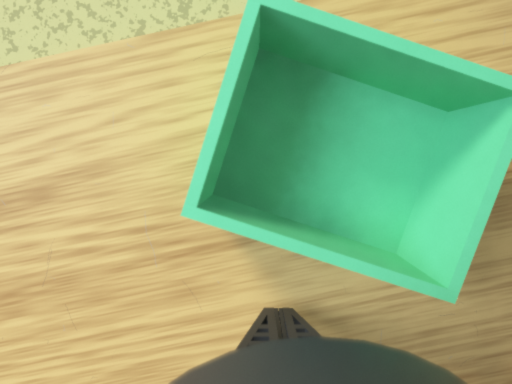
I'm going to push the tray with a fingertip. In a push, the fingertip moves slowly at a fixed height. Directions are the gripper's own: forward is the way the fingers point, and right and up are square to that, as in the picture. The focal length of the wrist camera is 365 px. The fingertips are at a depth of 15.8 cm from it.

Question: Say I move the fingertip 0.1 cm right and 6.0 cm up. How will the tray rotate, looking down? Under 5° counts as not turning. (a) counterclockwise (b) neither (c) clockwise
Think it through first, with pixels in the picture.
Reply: The push goes from [278, 315] to [281, 177].
In the picture, it goes mostly up.
The center of mass is at [337, 152]. Projected to the push's height, it's at [331, 153].
The push's line passes left of the center of mass.
Pushing up, left of the center of mass, turns it clockwise.
Answer: c
